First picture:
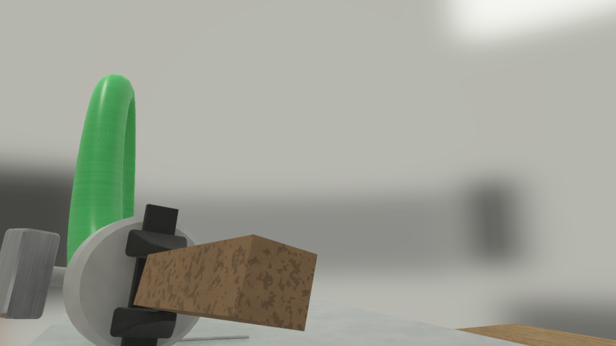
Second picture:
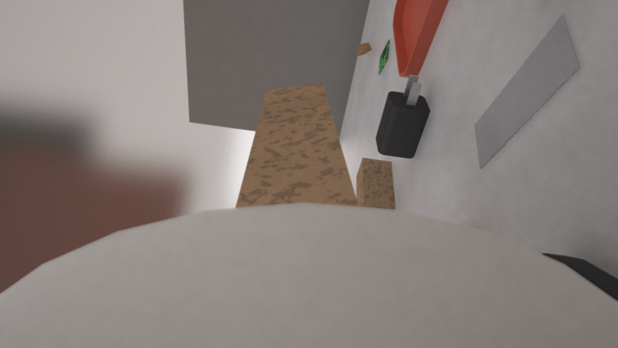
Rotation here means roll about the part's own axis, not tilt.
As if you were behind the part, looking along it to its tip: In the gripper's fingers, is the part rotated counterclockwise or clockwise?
Counterclockwise
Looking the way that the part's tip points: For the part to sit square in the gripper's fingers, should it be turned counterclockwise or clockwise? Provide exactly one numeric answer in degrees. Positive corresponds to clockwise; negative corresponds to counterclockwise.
7
